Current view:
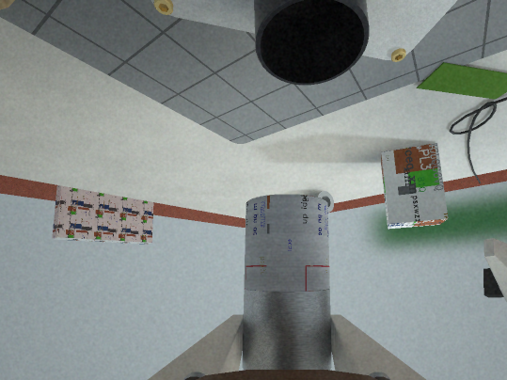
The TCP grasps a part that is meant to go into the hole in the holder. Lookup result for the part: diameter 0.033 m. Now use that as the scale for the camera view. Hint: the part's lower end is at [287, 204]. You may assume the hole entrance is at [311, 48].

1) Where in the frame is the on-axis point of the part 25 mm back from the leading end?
[287, 266]
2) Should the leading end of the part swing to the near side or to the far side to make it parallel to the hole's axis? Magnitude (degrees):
0°
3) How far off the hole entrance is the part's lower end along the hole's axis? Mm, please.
45.6 mm
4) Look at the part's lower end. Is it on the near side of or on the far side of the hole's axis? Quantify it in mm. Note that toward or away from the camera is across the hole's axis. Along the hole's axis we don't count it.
far side, 27.7 mm
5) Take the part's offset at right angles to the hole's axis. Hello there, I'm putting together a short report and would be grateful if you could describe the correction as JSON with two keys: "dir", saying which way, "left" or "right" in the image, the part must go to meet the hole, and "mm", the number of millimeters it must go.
{"dir": "right", "mm": 12.0}
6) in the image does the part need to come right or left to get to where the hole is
right
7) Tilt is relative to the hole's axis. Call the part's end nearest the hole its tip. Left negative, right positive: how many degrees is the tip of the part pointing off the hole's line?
3°
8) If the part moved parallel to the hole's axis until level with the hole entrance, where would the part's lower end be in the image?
[282, 102]
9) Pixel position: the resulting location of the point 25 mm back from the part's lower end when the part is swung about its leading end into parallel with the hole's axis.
[289, 266]
